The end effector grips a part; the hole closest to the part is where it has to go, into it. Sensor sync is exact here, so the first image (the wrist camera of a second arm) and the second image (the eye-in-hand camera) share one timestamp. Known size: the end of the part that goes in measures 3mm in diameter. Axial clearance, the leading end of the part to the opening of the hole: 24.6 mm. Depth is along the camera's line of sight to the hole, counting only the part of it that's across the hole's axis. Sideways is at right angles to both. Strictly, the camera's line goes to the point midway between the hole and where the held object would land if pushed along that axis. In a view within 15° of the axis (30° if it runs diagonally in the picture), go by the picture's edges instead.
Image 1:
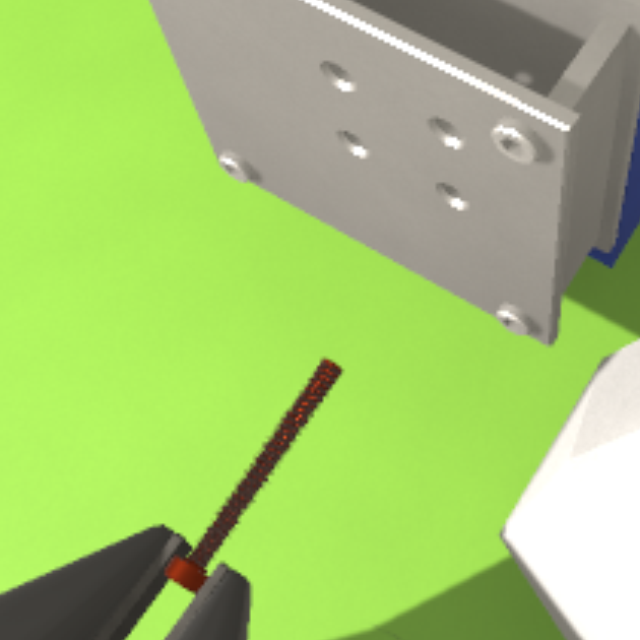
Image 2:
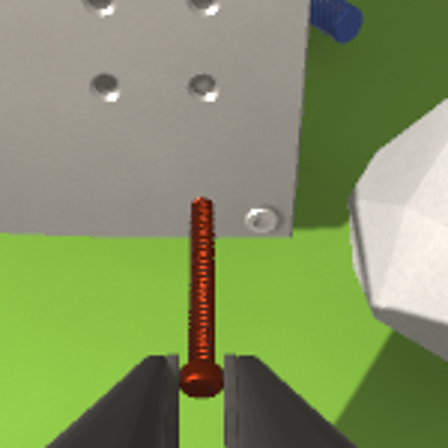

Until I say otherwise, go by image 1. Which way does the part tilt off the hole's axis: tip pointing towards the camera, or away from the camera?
towards

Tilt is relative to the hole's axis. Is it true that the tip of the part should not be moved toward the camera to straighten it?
Yes

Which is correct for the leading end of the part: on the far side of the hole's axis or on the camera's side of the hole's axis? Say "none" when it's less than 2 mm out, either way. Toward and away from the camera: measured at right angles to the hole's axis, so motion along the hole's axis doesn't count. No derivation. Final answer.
none

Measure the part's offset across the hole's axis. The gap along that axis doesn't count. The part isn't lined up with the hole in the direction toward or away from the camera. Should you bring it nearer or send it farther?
Nearer
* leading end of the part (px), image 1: (333, 364)
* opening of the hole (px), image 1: (452, 196)
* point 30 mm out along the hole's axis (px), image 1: (304, 401)
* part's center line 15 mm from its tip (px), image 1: (252, 482)
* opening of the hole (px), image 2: (203, 87)
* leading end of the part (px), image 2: (202, 205)
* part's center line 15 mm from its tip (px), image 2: (201, 299)
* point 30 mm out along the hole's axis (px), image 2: (204, 227)
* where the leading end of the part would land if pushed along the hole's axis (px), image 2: (202, 95)
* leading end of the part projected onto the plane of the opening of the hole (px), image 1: (451, 200)

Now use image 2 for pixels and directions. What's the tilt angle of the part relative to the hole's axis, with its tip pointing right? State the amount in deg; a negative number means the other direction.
0
